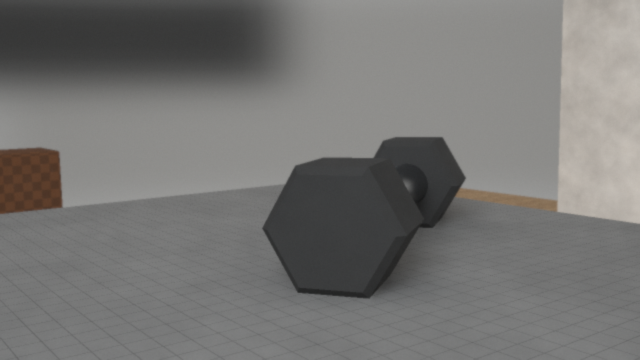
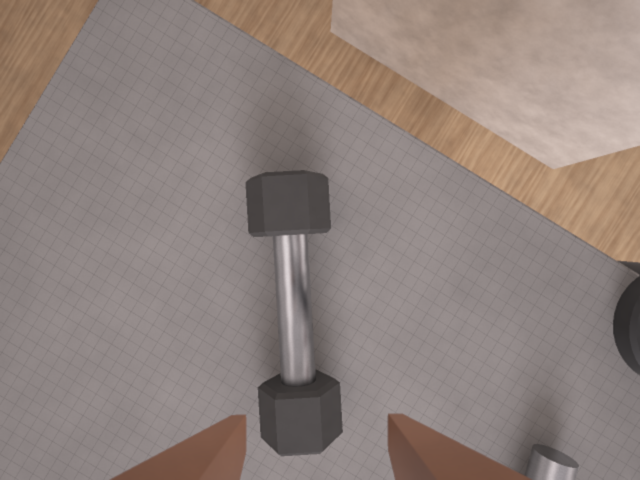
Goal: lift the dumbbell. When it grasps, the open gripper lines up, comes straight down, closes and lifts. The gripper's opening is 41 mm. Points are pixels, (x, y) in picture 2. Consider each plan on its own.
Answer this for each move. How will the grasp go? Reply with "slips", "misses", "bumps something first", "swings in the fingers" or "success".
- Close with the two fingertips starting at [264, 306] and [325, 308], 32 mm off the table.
slips
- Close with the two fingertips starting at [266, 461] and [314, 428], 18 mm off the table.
bumps something first
